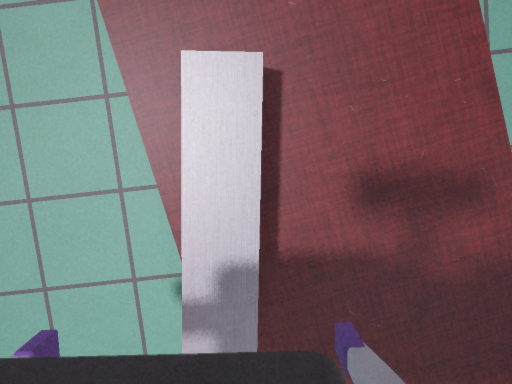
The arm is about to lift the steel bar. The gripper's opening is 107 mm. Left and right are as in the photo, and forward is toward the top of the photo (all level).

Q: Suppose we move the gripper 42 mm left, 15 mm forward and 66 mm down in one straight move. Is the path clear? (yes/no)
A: no
